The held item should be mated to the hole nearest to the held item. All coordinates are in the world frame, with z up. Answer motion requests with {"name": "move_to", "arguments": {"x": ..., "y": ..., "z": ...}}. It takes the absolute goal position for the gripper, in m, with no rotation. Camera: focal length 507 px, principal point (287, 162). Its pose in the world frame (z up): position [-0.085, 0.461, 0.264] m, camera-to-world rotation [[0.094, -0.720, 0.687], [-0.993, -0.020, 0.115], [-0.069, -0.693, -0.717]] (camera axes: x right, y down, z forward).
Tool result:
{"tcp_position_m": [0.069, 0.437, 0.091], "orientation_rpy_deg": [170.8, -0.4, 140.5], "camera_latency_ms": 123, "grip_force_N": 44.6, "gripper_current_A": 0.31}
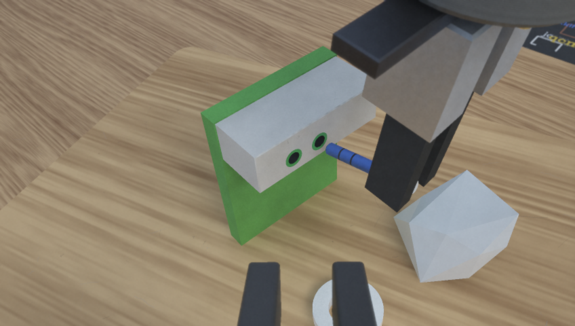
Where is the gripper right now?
[0.069, 0.437, 0.091]
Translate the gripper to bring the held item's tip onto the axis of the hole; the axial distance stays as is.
{"name": "move_to", "arguments": {"x": 0.069, "y": 0.437, "z": 0.092}}
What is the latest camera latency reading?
123 ms
